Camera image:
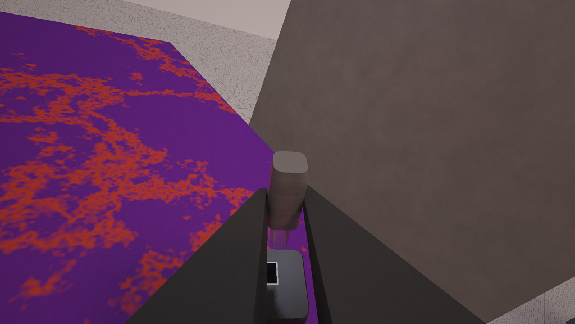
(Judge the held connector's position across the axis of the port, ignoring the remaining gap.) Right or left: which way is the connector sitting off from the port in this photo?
right

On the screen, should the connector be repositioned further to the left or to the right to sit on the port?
It should be repositioned further to the left.

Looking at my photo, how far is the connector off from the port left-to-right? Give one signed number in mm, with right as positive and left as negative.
+2.2 mm

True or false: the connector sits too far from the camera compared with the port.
True

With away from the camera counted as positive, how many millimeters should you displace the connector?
-2.8 mm
